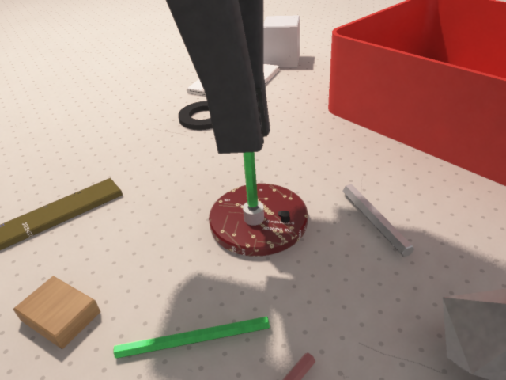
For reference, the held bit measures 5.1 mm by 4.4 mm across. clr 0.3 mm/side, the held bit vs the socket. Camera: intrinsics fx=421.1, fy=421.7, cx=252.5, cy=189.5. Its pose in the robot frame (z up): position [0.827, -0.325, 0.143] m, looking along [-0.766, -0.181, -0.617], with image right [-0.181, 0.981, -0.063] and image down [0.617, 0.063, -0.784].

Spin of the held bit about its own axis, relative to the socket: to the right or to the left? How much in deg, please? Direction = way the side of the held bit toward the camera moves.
Unclear from this view: probably between 29° left and 5° right. A closer look or another angle would help.

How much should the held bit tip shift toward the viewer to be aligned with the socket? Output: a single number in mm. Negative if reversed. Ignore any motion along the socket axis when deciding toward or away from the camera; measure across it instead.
0

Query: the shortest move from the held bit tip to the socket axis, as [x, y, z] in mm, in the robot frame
[0.2, 0.1, 0.0]

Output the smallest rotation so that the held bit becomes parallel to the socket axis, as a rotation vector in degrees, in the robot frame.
[0, 0, 0]

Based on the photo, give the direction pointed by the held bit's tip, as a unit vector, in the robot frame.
[0.00, 0.00, -1.00]

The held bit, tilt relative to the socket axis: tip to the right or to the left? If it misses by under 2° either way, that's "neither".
neither
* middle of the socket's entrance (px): x=253, y=207
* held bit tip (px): x=252, y=204
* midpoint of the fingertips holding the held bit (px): x=245, y=141
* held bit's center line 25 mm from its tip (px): x=249, y=161
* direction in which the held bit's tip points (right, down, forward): [0.06, 0.78, 0.62]
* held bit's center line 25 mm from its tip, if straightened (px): x=249, y=161
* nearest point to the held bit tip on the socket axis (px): x=253, y=205
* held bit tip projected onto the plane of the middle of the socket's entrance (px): x=253, y=207
